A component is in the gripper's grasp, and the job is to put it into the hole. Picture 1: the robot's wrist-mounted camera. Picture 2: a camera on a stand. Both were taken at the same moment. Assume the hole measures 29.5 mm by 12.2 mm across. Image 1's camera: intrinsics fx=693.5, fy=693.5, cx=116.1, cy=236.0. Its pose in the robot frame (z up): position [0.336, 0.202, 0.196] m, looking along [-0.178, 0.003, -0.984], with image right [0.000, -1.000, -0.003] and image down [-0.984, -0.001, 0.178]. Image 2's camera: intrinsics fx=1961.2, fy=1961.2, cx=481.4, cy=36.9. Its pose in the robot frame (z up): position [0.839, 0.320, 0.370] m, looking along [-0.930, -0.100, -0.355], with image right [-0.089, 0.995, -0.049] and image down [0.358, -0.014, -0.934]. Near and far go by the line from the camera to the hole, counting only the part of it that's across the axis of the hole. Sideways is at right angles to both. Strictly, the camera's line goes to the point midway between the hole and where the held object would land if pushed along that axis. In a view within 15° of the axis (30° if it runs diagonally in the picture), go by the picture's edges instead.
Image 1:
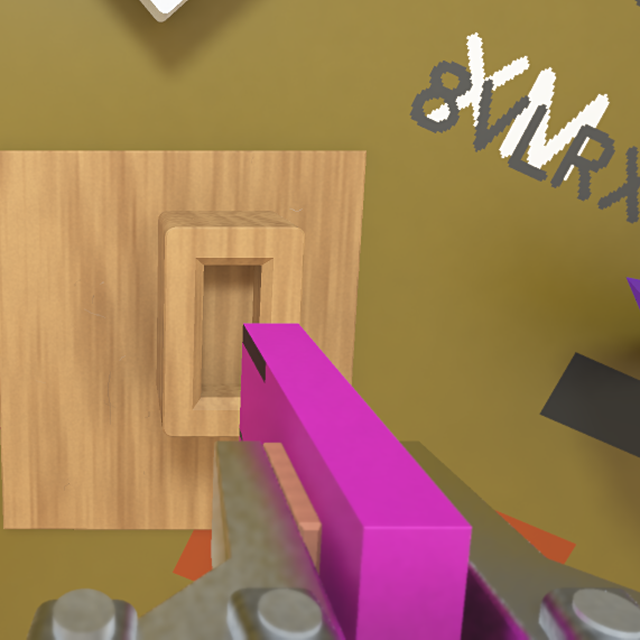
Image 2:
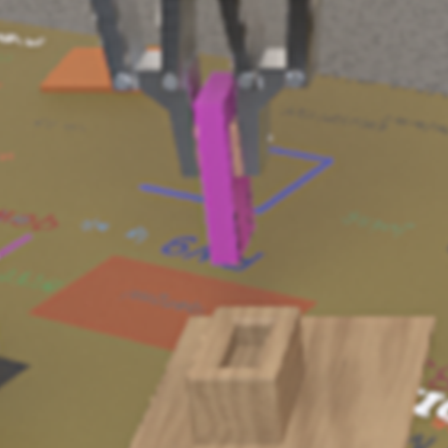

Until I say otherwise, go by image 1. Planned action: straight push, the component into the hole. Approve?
Yes. It's lined up and straight, so guide it straight in.
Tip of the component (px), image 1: [267, 400]
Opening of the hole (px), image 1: [232, 335]
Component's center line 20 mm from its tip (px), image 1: [299, 462]
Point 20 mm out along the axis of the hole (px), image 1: [249, 370]
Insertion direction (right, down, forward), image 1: [0.00, -0.18, 0.98]
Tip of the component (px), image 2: [234, 245]
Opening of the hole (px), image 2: [244, 341]
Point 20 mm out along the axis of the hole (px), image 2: [238, 286]
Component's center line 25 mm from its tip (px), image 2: [226, 174]
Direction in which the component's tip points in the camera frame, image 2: [0.05, 0.93, 0.35]
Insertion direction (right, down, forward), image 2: [0.05, 0.93, 0.35]
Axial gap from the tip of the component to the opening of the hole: 35.1 mm
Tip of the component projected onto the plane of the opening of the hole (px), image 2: [244, 342]
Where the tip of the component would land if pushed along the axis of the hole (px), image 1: [232, 332]
